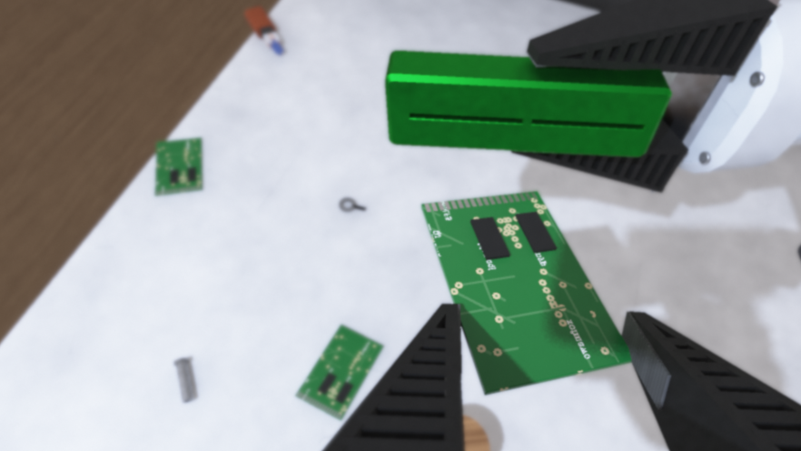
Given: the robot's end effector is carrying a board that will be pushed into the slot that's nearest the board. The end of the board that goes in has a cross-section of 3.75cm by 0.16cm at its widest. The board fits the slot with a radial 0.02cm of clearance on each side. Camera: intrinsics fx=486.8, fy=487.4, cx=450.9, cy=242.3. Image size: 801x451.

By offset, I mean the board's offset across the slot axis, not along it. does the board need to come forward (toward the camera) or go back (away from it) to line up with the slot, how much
forward, 7 mm
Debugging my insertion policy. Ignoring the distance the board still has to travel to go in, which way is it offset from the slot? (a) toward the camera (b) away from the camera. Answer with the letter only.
b
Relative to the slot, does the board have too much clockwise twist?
Yes.
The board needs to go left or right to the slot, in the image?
Left
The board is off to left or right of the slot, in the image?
Right
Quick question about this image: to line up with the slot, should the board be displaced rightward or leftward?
It should be displaced leftward.
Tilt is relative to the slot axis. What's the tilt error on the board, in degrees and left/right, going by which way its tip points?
17.0° left
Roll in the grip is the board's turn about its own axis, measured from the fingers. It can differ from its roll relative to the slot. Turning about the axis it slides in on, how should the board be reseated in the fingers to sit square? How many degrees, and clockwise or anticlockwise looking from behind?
3.8 degrees anticlockwise
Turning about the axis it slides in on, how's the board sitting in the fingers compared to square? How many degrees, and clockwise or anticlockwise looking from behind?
3.8 degrees clockwise
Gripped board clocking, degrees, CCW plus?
-3.8°
